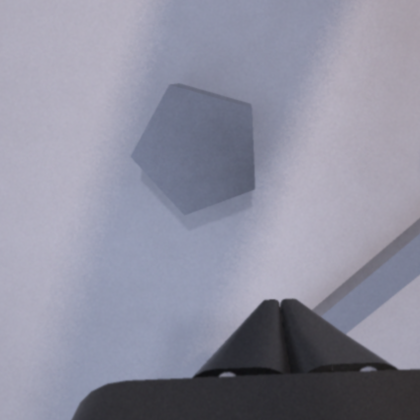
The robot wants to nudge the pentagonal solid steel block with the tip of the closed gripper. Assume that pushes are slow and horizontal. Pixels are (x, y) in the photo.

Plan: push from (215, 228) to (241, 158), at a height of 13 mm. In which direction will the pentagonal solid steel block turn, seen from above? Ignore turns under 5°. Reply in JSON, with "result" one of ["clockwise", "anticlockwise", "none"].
{"result": "anticlockwise"}

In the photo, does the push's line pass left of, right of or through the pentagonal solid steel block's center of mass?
Right of it

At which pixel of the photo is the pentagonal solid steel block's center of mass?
(201, 147)
